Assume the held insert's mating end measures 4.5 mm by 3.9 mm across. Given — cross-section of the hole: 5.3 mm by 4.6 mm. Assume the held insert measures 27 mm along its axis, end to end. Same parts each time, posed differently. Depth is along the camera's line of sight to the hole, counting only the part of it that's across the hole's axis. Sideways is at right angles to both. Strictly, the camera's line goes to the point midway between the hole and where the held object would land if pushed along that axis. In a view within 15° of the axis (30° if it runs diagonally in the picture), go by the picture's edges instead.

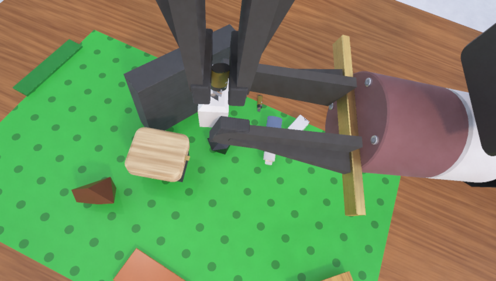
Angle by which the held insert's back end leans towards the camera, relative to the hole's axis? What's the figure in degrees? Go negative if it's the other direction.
5
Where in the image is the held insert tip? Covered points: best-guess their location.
(218, 92)
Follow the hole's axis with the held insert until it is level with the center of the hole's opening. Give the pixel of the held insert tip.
(218, 95)

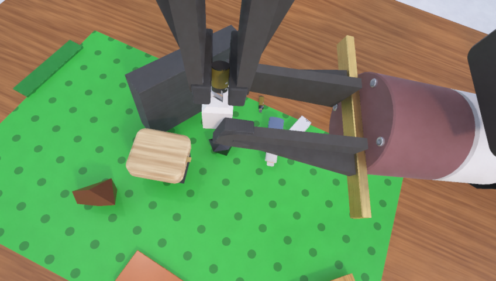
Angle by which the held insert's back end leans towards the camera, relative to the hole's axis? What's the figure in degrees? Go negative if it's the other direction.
0
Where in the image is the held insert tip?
(219, 95)
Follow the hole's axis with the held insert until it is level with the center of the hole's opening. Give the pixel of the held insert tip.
(219, 96)

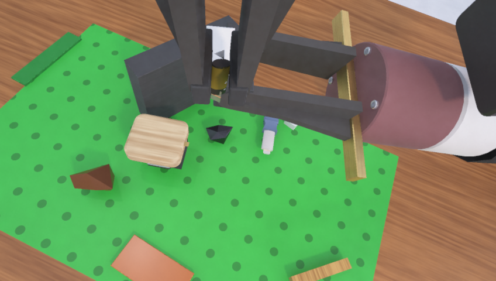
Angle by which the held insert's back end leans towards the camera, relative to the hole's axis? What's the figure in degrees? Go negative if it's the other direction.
-4
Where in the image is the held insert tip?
(216, 98)
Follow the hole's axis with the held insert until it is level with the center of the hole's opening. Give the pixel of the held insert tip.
(216, 98)

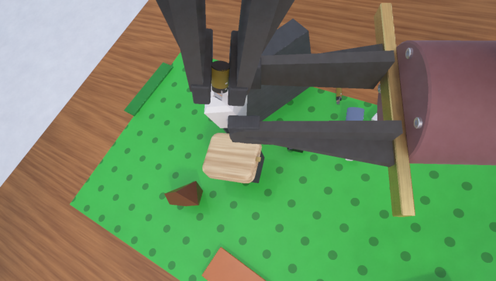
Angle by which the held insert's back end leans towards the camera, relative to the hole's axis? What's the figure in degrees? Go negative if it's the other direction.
13
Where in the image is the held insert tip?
(219, 95)
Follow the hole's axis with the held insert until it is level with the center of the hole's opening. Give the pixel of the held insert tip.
(220, 97)

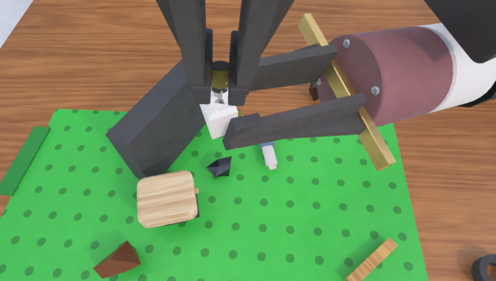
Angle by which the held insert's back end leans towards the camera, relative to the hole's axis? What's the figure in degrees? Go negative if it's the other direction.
6
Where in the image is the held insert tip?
(219, 95)
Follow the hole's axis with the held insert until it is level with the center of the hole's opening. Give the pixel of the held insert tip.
(219, 100)

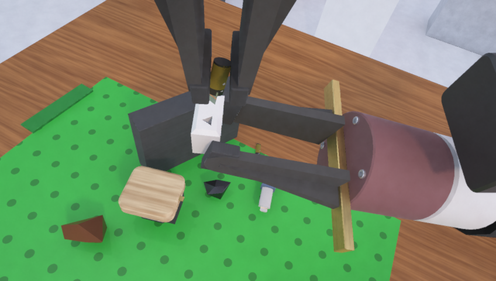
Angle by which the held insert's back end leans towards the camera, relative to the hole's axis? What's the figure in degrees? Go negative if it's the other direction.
1
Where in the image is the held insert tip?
(212, 100)
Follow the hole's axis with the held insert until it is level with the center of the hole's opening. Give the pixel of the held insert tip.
(212, 118)

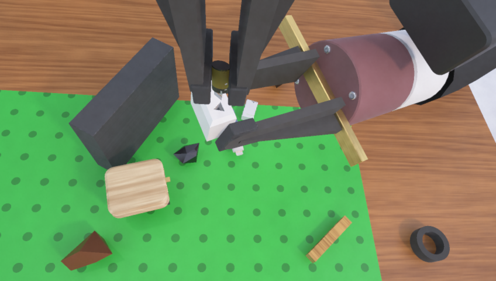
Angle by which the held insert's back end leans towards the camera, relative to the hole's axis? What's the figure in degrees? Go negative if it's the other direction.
3
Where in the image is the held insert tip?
(219, 95)
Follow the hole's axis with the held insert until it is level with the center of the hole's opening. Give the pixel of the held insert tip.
(217, 105)

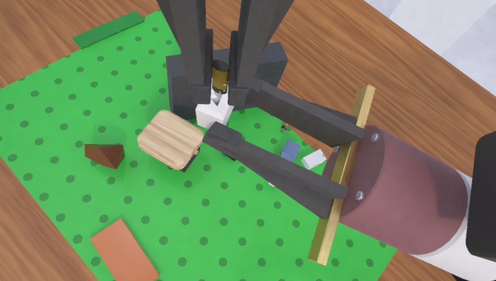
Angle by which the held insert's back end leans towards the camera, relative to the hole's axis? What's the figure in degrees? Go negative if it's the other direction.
0
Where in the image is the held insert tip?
(219, 95)
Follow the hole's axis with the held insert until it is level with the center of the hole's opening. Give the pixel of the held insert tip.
(219, 102)
